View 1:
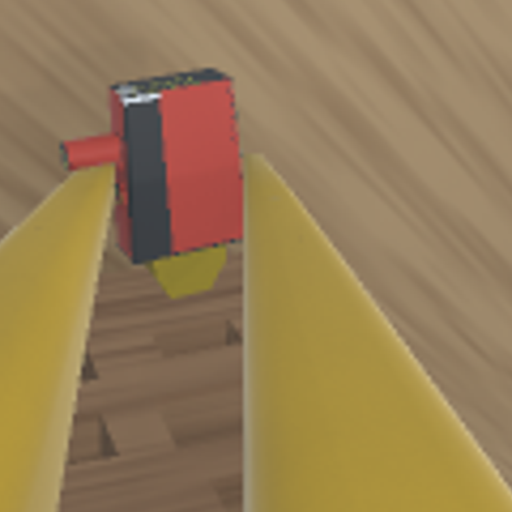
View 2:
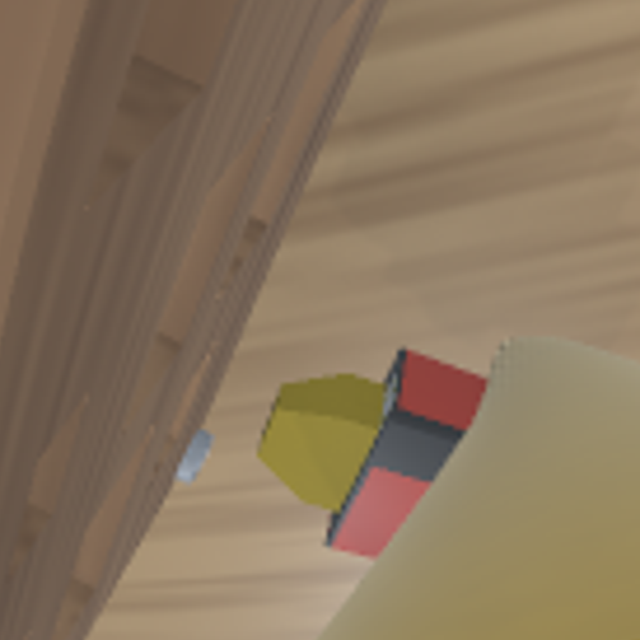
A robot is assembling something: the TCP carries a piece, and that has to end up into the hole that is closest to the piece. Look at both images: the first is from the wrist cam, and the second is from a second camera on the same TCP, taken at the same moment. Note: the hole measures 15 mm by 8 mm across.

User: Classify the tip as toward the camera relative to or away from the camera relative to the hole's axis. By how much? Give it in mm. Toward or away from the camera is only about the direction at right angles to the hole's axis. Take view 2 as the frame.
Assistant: away, 2 mm
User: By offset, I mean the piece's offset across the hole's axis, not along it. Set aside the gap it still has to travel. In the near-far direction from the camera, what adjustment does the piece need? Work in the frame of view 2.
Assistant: Move it nearer the camera.
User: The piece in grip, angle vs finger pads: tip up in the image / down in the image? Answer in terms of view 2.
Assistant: down
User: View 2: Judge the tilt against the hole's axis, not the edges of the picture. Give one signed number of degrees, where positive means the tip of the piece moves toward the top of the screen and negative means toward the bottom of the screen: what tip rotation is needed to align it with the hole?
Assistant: 8.7
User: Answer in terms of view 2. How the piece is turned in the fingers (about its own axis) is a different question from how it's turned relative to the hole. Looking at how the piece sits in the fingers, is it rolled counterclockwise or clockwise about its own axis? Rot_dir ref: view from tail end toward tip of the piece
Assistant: counterclockwise
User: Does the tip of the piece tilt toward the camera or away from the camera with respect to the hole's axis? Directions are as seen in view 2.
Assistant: toward
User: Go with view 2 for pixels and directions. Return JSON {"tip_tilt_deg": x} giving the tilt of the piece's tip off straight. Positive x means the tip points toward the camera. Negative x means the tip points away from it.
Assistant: {"tip_tilt_deg": 4.4}
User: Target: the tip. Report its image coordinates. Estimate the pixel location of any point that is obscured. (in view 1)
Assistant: (187,290)
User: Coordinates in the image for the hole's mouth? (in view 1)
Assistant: (196,337)
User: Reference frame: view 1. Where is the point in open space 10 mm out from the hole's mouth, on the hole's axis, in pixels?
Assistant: (198,290)
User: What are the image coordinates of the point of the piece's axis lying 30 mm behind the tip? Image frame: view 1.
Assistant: (173,129)
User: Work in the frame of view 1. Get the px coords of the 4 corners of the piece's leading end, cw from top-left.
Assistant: (164,291), (202,282), (209,289), (171,299)
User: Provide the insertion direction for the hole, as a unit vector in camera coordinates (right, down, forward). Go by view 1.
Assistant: [-0.04, 0.92, 0.39]
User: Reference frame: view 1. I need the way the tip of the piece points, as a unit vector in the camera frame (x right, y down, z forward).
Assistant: [0.07, 0.96, 0.26]
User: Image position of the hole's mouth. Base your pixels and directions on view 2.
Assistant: (181,414)
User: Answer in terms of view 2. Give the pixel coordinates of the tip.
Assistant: (268,421)
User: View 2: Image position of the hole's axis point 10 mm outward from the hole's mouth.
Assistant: (275,462)
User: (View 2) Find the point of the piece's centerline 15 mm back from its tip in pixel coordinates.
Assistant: (414,466)
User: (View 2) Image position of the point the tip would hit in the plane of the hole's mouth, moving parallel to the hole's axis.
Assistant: (198,385)
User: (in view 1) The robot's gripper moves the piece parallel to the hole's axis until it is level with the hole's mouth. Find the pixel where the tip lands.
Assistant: (185,325)
